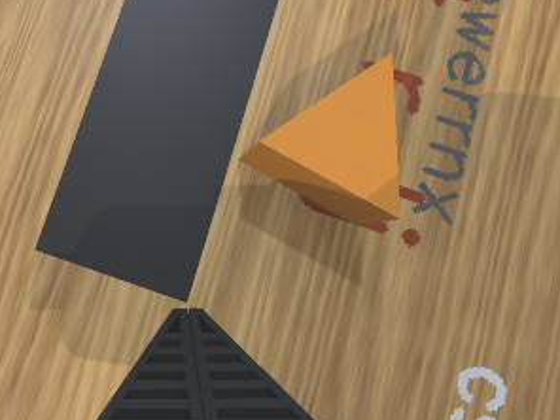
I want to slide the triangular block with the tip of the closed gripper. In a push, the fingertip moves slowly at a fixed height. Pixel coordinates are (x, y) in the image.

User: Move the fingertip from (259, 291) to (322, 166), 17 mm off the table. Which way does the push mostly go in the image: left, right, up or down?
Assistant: up

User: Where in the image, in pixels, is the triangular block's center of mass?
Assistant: (330, 146)

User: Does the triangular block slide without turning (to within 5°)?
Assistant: Yes.
